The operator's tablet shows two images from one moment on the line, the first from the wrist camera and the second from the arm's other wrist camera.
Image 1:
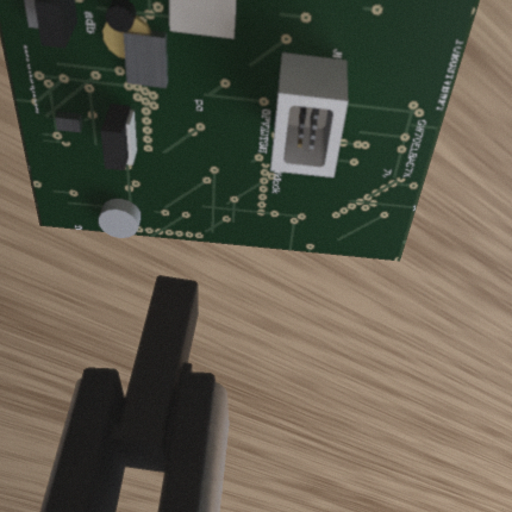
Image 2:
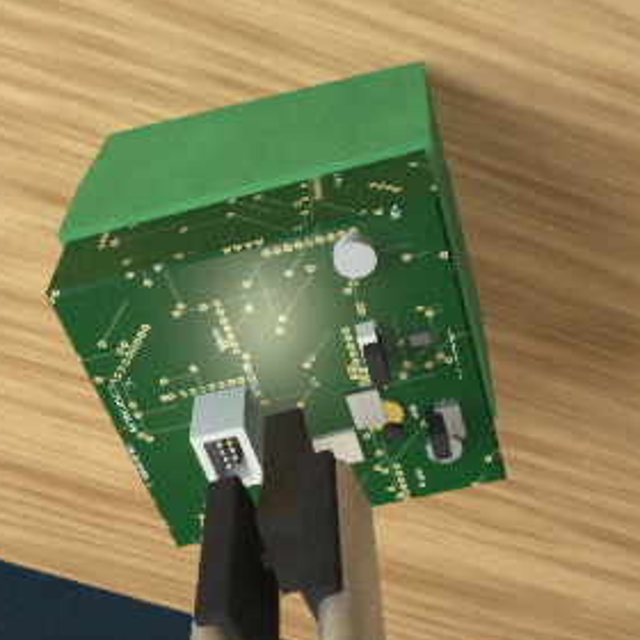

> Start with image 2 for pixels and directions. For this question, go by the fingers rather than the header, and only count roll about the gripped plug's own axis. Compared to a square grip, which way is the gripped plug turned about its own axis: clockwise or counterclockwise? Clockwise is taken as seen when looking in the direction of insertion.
Clockwise

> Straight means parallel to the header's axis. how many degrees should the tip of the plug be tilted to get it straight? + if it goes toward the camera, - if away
+11°

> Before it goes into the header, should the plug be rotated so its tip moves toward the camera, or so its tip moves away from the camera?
It should be rotated so its tip moves toward the camera.

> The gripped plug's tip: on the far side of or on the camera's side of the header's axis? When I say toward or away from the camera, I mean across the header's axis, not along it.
Camera's side

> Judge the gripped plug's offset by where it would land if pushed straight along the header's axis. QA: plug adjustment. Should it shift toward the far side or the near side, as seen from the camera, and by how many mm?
Far side, 24.5 mm

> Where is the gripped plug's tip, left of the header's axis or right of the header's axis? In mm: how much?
Right, 10.9 mm

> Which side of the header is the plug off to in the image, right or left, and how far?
Right, 10.9 mm

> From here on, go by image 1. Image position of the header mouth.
(307, 137)

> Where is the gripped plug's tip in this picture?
(178, 294)

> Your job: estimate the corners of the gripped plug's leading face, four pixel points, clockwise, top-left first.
(156, 273), (198, 280), (198, 314), (160, 308)

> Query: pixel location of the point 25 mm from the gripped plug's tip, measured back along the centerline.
(143, 441)

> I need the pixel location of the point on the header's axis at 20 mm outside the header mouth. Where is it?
(305, 221)

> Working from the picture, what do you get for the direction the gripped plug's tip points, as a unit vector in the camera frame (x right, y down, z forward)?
[0.11, -0.84, 0.53]

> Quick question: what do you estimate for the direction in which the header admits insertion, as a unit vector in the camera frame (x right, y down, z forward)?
[0.01, -0.74, 0.67]

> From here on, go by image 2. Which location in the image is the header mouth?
(228, 460)

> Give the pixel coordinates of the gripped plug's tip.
(291, 439)

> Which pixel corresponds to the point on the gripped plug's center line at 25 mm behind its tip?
(294, 542)

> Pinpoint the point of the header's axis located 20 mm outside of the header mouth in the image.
(221, 544)

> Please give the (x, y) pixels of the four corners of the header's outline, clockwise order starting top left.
(201, 443), (236, 435), (254, 477), (220, 484)

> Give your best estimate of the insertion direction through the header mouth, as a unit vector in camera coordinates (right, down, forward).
[-0.01, -0.49, 0.87]

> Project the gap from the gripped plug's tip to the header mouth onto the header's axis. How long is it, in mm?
19.2 mm

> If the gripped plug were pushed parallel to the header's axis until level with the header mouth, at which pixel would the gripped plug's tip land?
(290, 363)

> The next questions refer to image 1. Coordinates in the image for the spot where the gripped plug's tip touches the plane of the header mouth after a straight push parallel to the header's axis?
(193, 214)

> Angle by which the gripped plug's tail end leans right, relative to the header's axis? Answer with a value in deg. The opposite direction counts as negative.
-4

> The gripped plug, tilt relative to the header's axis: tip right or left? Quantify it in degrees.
Right, 4 degrees
